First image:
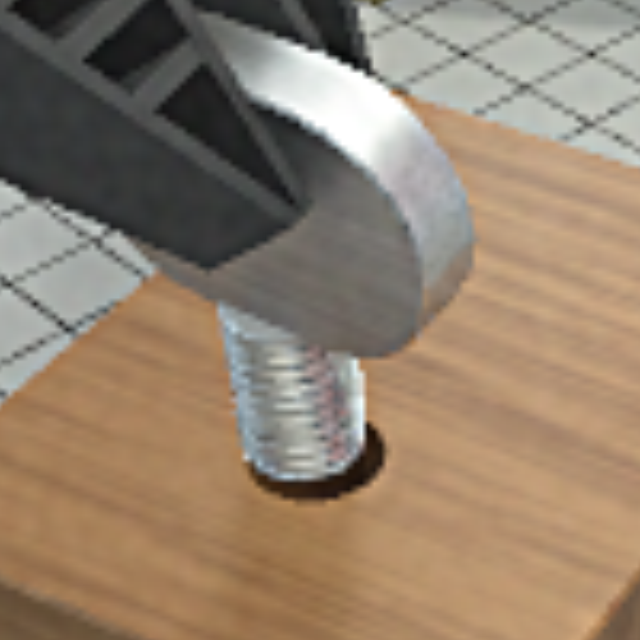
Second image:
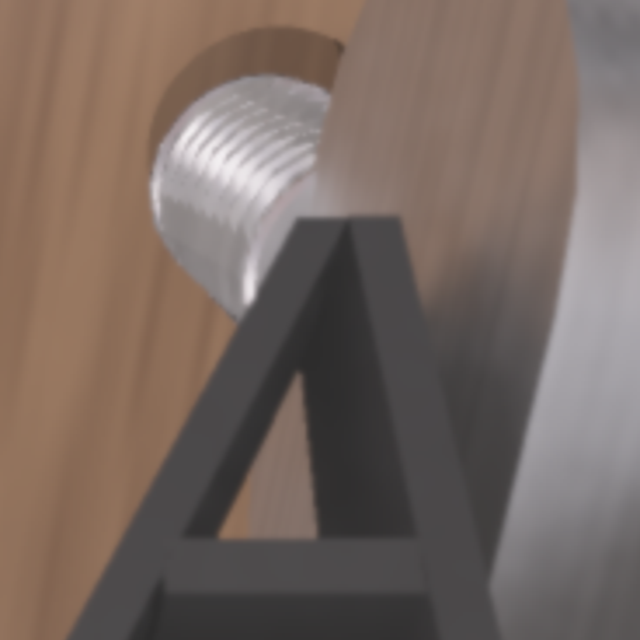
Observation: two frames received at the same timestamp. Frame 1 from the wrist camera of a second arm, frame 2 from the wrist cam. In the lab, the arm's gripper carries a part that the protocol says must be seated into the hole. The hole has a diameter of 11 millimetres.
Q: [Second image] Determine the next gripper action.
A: Swing the part's rear end 6 degrees left, pivoting on its leading end. Move the part 0.7 mm right and 1.3 mm up in the image. Then guide it straight in.

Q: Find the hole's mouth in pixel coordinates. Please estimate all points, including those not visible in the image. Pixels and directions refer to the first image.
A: [316, 454]

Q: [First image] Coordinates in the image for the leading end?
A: [304, 439]

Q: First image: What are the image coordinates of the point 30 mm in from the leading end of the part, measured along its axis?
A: [258, 135]

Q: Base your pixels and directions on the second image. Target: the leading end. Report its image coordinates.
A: [257, 181]

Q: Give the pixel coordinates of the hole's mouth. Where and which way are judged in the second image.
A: [272, 149]

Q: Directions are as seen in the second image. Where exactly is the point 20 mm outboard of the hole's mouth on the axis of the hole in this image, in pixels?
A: [378, 297]

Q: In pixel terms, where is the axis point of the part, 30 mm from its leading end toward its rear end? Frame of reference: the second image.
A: [529, 415]

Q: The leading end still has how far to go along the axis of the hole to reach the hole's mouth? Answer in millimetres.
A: 0.6 mm

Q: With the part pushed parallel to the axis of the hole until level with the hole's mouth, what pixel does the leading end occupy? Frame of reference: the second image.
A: [254, 177]

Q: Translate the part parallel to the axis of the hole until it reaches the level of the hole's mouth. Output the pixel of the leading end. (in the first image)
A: [305, 445]

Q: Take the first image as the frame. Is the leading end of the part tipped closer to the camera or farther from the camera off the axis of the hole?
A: Farther
